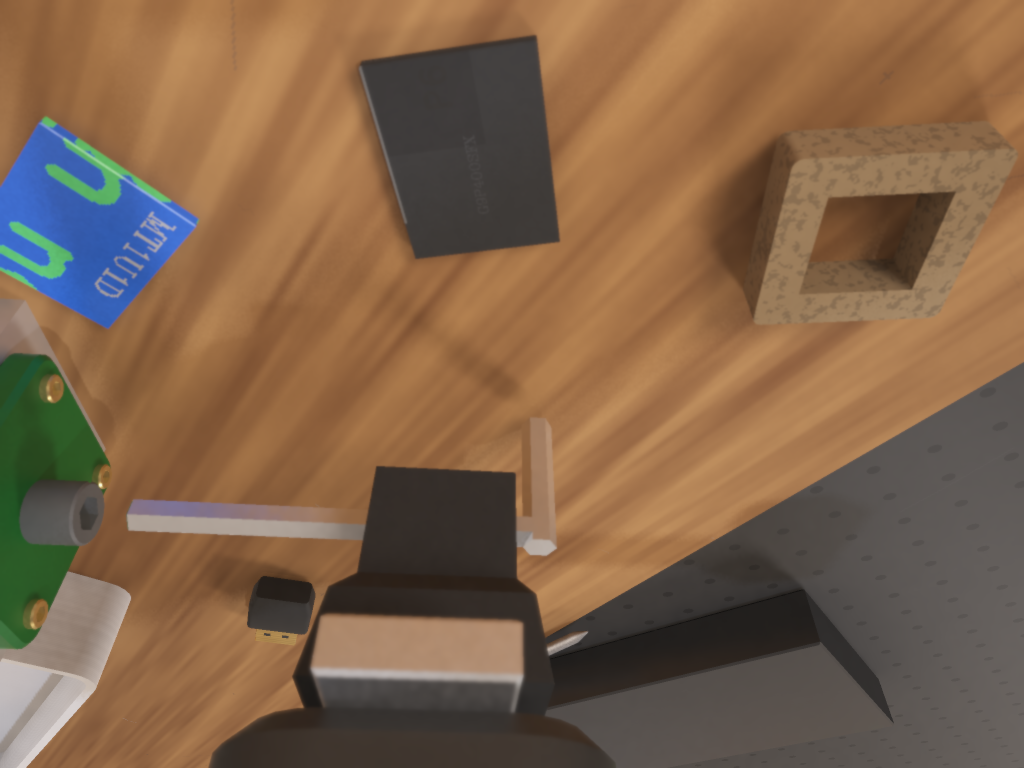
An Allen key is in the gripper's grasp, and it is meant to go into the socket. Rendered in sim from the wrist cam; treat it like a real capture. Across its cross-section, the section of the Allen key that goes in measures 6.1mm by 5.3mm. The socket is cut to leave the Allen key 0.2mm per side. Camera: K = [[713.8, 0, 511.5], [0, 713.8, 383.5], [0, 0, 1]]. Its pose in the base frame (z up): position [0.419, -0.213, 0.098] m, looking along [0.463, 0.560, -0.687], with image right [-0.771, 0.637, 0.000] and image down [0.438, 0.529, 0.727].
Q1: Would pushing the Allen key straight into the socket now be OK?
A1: Yes. It's lined up and straight, so slide it straight in.
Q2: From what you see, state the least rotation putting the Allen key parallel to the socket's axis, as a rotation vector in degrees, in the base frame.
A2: [0, 0, 0]
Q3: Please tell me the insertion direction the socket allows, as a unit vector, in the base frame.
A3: [0.72, -0.70, 0.00]
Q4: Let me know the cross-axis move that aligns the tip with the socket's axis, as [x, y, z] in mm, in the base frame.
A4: [0.0, 0.0, 0.0]
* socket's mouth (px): (89, 513)
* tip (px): (132, 515)
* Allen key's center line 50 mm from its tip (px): (419, 527)
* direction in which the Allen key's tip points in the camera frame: [-1.00, -0.05, -0.05]
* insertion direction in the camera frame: [-1.00, -0.05, -0.06]
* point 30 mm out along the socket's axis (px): (263, 520)
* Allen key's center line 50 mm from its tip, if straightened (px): (419, 527)
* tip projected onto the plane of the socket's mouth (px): (89, 513)
